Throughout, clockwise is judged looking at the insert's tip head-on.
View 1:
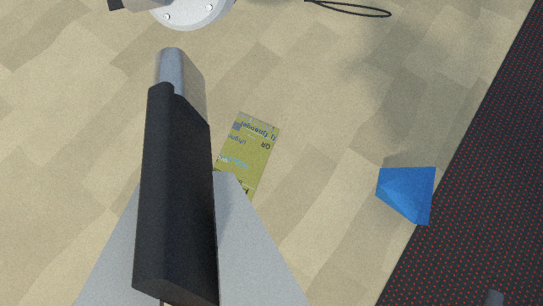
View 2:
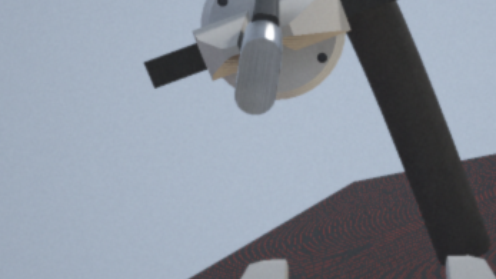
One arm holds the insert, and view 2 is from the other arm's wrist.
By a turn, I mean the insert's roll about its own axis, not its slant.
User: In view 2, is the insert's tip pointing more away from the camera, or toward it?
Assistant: toward
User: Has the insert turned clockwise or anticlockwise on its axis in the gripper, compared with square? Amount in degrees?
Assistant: 31 degrees clockwise
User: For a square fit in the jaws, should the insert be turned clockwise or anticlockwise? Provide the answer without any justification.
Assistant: anticlockwise
